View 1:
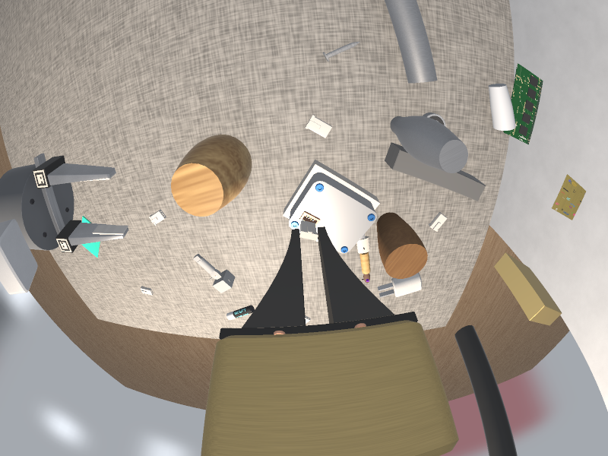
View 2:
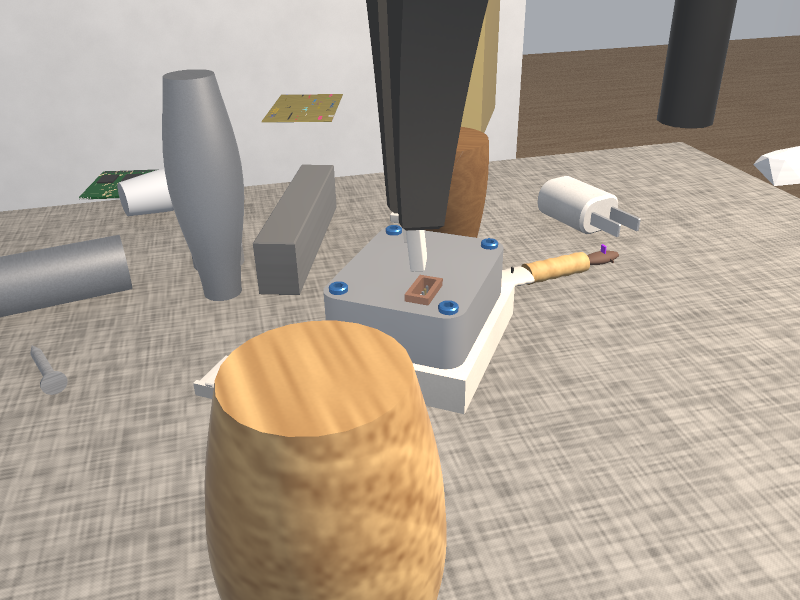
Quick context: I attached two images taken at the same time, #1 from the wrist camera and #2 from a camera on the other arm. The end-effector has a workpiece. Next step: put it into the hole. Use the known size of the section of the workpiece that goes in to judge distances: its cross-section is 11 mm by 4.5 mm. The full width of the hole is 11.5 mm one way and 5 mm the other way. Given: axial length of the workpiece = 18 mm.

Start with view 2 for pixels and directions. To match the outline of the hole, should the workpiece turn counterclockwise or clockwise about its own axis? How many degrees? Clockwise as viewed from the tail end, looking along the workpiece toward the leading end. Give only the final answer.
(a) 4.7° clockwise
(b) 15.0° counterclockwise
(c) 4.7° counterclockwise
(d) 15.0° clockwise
d

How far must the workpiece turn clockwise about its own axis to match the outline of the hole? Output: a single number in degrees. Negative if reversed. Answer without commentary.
15.0

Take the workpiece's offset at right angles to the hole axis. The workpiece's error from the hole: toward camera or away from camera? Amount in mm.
Toward camera, 2.0 mm.

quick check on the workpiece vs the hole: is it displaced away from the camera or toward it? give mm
toward the camera, 2.0 mm

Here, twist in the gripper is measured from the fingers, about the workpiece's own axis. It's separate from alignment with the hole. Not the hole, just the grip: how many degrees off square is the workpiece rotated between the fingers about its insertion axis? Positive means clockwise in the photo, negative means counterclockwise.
19.0°

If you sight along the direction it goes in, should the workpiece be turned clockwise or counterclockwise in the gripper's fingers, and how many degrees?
Counterclockwise, 19.0 degrees

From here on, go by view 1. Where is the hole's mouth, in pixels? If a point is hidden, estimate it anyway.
(309, 220)

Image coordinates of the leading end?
(307, 224)

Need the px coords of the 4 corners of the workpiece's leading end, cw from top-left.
(301, 219), (315, 223), (313, 228), (299, 225)

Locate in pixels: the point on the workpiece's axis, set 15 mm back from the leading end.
(308, 233)

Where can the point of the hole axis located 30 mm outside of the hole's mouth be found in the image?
(309, 242)

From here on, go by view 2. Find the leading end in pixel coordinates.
(419, 264)

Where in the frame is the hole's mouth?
(423, 286)

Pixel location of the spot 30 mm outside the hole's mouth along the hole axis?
(423, 200)

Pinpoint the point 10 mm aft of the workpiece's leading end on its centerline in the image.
(415, 235)

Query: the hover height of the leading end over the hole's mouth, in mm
8.9 mm

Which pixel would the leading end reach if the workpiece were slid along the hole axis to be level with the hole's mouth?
(419, 289)

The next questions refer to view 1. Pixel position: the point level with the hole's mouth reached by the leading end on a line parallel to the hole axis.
(307, 218)

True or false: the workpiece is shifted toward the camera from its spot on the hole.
True

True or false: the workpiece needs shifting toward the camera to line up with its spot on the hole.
False
